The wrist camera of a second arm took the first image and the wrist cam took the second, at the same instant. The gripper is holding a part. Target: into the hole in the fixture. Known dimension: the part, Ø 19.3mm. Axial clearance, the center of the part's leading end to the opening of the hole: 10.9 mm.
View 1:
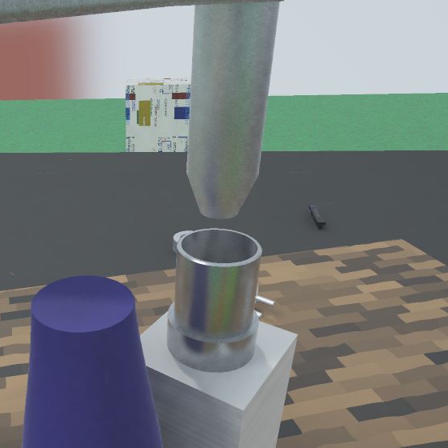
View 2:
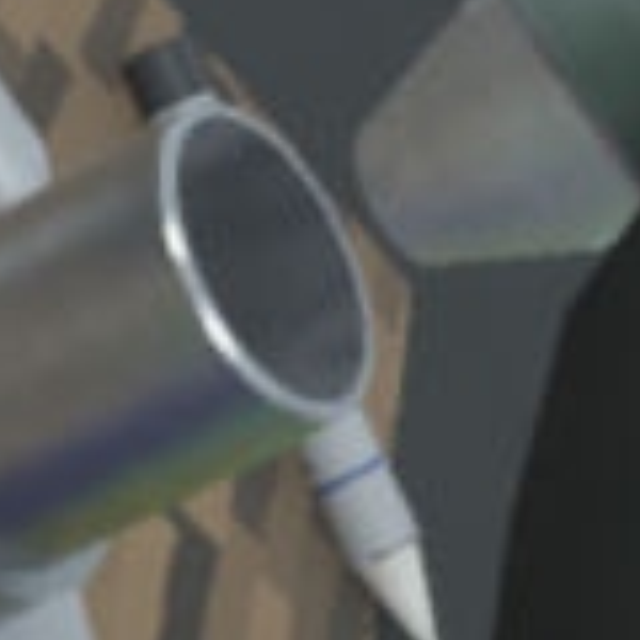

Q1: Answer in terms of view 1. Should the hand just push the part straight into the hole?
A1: Yes. It's lined up and straight, so slide it straight in.
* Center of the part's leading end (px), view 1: (218, 211)
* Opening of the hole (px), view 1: (218, 245)
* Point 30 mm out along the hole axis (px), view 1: (227, 145)
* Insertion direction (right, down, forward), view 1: [0.03, 0.87, 0.49]
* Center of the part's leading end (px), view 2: (399, 195)
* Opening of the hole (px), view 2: (274, 256)
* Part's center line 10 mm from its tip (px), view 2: (519, 130)
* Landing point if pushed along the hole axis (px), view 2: (271, 262)
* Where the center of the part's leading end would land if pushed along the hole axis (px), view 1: (215, 245)
